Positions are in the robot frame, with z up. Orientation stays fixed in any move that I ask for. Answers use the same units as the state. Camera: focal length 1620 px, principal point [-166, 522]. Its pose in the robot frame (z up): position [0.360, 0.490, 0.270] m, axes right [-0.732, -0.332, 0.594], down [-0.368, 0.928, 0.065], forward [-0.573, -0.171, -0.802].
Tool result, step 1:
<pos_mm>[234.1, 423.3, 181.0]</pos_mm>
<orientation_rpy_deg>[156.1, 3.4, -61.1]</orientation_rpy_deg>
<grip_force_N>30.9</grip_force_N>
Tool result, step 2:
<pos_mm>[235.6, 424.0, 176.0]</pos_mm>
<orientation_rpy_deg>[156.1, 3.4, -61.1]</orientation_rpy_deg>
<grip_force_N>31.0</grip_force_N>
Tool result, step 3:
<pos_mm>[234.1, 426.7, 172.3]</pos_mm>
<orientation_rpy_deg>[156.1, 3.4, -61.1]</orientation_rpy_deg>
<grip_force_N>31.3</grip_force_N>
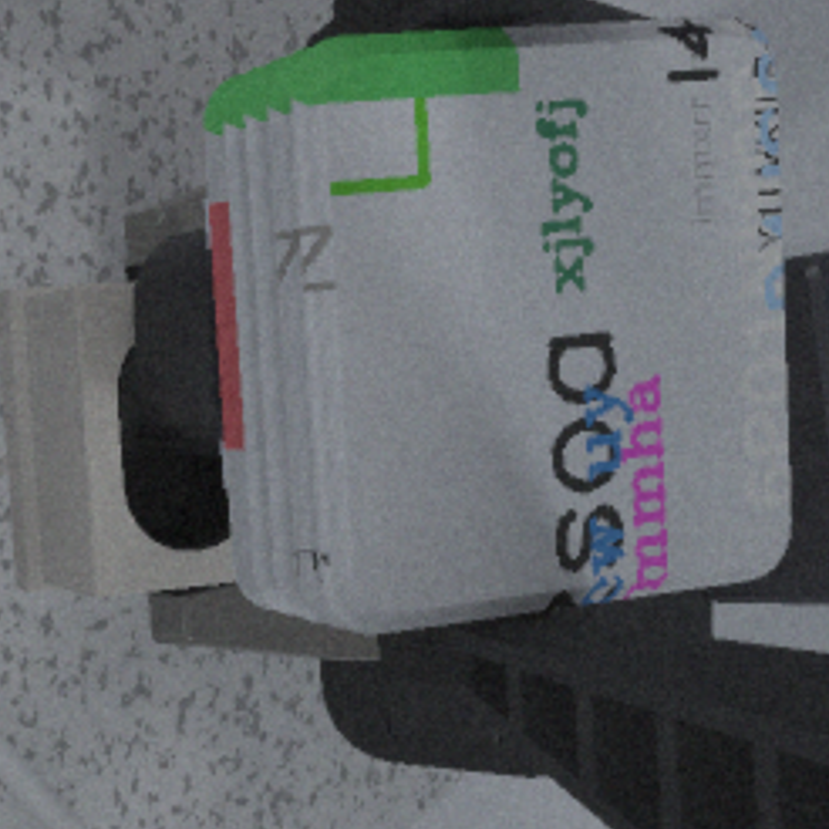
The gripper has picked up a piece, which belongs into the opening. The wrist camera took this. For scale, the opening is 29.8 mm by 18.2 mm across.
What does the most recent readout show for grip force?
31.3 N
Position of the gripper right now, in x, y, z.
[234.1, 426.7, 172.3]
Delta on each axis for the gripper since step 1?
[0.0, 3.4, -8.7]
